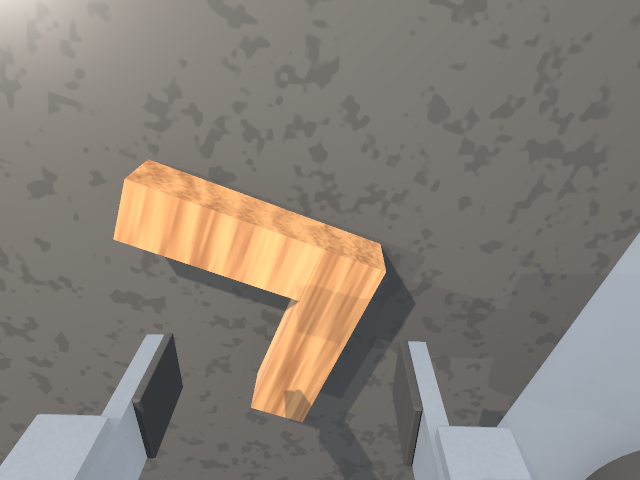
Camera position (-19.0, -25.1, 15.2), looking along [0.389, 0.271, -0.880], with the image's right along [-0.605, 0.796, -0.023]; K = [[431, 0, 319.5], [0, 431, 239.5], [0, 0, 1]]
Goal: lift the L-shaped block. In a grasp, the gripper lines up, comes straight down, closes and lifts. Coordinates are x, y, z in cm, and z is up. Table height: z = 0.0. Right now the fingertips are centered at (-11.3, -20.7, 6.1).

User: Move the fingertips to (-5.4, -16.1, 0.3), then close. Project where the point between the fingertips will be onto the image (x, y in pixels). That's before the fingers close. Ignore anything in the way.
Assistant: (305, 391)

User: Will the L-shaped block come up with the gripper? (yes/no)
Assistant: yes

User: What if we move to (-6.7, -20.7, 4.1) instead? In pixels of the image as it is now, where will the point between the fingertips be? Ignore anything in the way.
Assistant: (219, 395)

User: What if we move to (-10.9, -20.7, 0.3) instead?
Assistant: (294, 263)

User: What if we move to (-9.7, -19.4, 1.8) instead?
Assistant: (301, 321)

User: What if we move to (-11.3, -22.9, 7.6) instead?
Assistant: (206, 365)

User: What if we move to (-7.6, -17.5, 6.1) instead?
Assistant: (302, 472)

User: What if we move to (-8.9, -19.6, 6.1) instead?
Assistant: (270, 424)

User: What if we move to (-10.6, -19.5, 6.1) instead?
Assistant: (306, 395)
